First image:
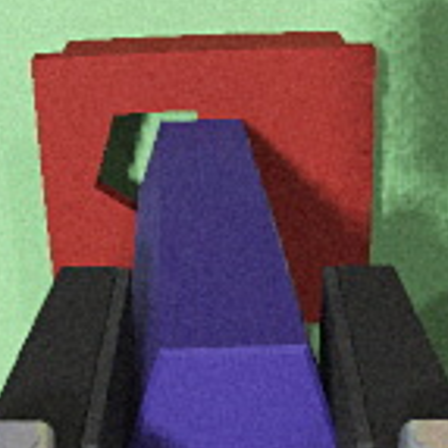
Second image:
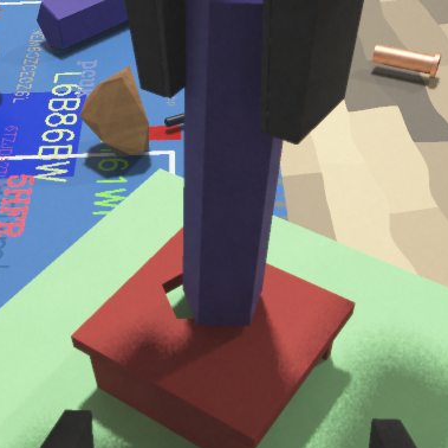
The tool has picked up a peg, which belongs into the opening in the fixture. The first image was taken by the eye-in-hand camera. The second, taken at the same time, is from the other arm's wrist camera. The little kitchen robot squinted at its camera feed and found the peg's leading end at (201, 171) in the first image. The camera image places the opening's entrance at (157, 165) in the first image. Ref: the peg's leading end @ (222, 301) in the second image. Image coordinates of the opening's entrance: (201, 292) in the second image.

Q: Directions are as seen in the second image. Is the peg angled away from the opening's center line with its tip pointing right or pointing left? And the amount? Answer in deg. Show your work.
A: Tip at (222, 301)
50 mm back along its center line: (233, 152)
If it were straight, that would be at (222, 153)
The difference has a component of 11.3 px right
At about 4.35 px/mm, that's 11.3 / 4.35 = 2.6 mm
Its rear end leans asin(2.6 / 50) = 3° that way, so its tip points left
Final answer: 3 deg left
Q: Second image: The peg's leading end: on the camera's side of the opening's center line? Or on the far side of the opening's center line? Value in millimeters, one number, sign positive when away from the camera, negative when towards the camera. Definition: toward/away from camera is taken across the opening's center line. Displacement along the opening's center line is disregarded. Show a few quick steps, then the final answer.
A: The second image: tip at (222, 301), opening at (201, 292)
The first image: tip at (201, 171), opening at (157, 165)
Let g be the gap along the axis, d the offset away from the second image's camera, and s the offset to the right in the second image
s ≈ 6.1 mm
In the second image it looks -2.7 mm out along the axis: 0.69 g + 0.73 d - 0.02 s = -2.7
In the first image it looks 0.1 mm out along the axis: 0.33 g - 0.67 d - 0.66 s = 0.1
Solving: g = 1.8 mm, d = -5.3 mm
Final answer: -5.3
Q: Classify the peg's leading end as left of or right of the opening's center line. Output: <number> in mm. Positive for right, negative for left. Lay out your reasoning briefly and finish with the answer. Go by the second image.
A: Tip at (222, 301), opening at (201, 292)
Gap along the axis ≈ 1.8 mm
Pushed straight in, it lands at (222, 305)
Its miss has a component of 20.8 px right
Scale that way ≈ 3.41 px/mm
Offset = 20.8 / 3.41 = 6.1 mm
Final answer: 6.1
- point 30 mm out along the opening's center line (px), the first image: (149, 228)
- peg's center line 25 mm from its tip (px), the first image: (207, 218)
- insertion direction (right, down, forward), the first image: [-0.02, -0.46, 0.89]
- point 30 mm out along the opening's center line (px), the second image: (198, 212)
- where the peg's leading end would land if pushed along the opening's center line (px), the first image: (201, 168)
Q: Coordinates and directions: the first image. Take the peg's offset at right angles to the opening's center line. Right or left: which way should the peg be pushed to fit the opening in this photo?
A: It should be pushed to the left.
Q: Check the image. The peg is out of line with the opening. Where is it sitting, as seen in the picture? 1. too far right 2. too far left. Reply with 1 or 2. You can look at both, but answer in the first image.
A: 1
